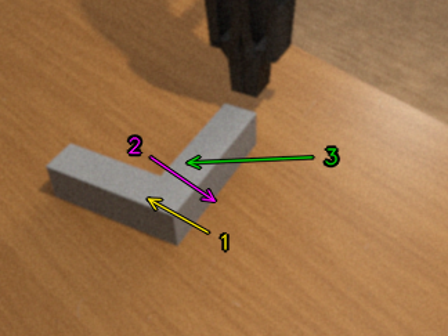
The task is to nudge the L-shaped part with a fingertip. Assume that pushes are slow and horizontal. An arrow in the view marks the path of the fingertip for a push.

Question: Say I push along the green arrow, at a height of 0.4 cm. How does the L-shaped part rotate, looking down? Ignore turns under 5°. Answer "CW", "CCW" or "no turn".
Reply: CCW
